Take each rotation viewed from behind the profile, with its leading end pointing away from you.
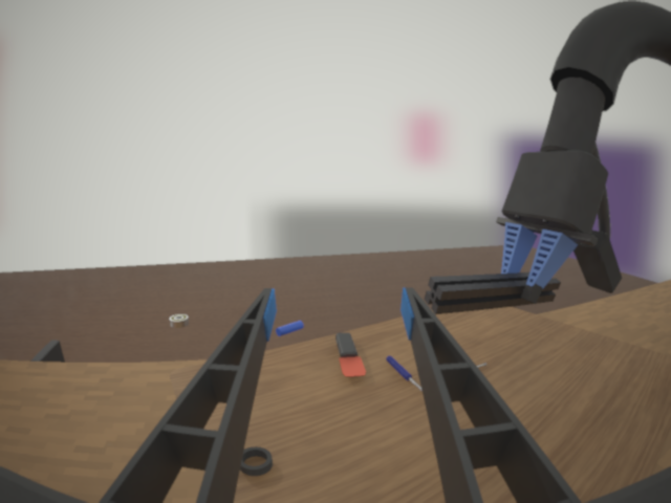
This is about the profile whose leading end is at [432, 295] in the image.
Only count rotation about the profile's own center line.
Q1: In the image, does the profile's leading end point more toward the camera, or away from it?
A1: toward
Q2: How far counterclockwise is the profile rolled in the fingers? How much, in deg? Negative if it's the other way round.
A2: 16.5
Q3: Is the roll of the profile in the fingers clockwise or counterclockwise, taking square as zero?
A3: counterclockwise
